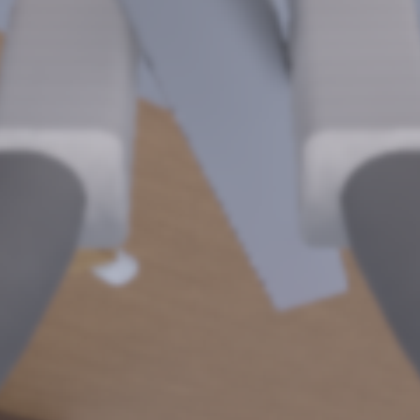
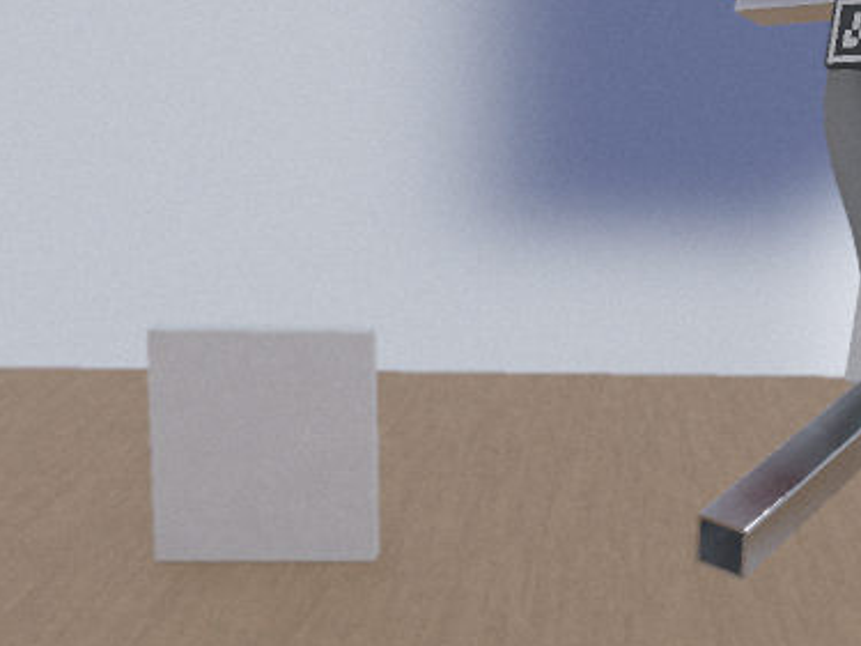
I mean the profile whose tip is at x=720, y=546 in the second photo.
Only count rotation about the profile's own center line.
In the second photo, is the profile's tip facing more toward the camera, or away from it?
toward

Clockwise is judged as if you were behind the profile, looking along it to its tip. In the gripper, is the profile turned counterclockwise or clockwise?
counterclockwise

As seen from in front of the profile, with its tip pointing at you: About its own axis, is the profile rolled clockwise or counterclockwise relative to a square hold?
clockwise
